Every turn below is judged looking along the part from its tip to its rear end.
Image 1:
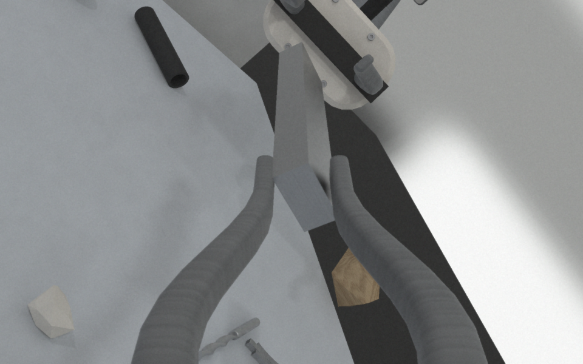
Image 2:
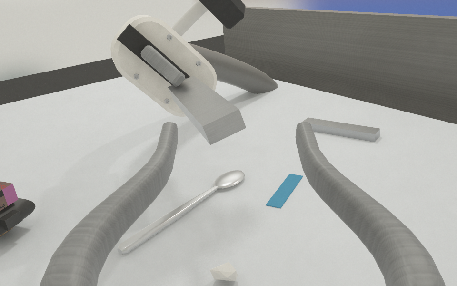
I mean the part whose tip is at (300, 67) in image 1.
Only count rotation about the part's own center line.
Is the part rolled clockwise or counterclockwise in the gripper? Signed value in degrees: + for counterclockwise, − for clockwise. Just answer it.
-26
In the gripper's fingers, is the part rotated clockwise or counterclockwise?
Clockwise
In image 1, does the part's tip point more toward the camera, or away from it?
Away
